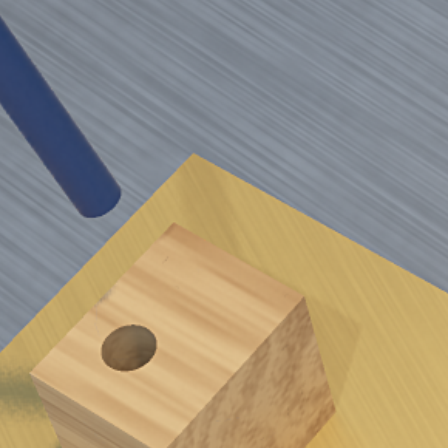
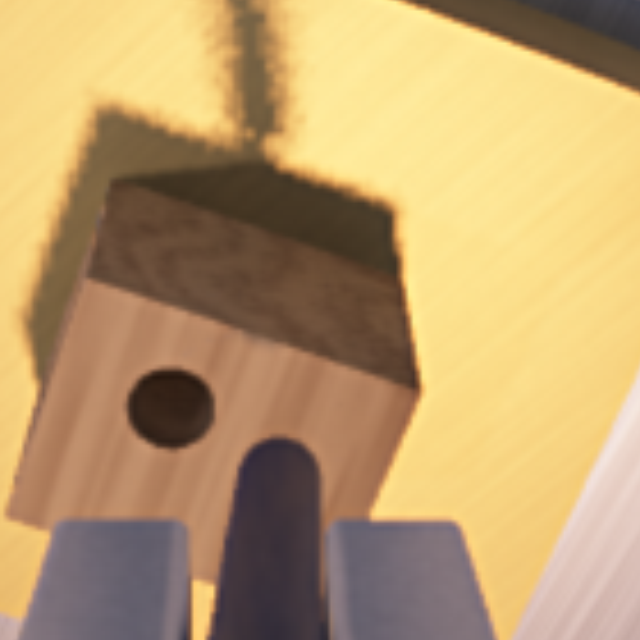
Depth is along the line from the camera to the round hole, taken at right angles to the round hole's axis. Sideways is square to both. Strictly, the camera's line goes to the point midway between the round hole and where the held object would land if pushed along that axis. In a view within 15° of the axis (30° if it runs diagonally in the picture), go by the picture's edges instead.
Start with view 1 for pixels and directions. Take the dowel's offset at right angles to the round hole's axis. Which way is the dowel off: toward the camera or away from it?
Away from the camera, 9.6 mm.
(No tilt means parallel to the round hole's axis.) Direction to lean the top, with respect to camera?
Toward the camera.
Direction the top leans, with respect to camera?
Away from the camera.
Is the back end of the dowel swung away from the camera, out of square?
Yes
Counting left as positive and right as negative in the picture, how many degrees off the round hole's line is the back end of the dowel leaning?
11.5°
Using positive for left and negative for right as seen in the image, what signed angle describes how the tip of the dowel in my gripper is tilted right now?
-11.5°
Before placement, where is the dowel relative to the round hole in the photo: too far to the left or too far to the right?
It's too far to the right.
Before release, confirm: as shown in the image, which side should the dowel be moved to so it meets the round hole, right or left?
Left
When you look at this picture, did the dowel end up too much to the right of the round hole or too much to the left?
right
